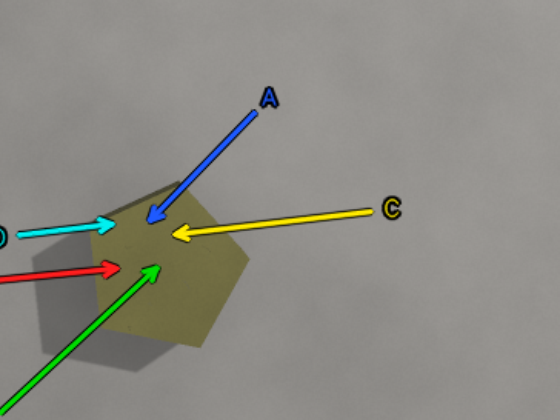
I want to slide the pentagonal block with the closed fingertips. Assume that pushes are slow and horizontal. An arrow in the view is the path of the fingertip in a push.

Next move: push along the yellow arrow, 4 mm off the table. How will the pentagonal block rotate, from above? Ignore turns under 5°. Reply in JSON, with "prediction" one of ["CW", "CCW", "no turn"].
{"prediction": "CCW"}
